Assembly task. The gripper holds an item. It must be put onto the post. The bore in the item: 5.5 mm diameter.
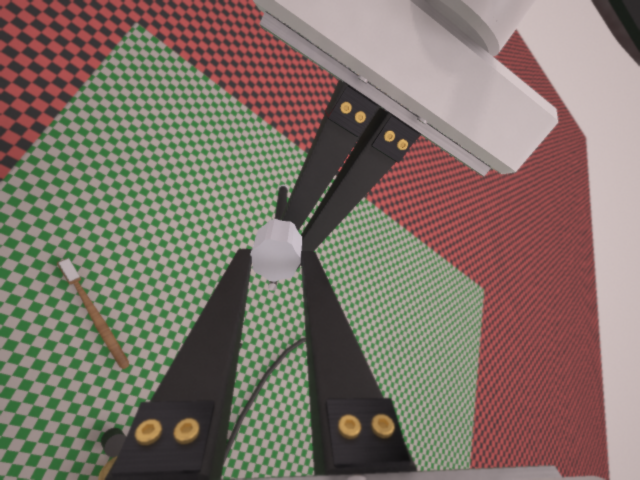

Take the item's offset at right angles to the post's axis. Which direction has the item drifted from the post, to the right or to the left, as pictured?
It has drifted to the right.
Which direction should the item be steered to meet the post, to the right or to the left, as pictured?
It should be steered to the left.
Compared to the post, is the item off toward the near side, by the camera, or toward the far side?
Toward the near side, 32.8 mm.
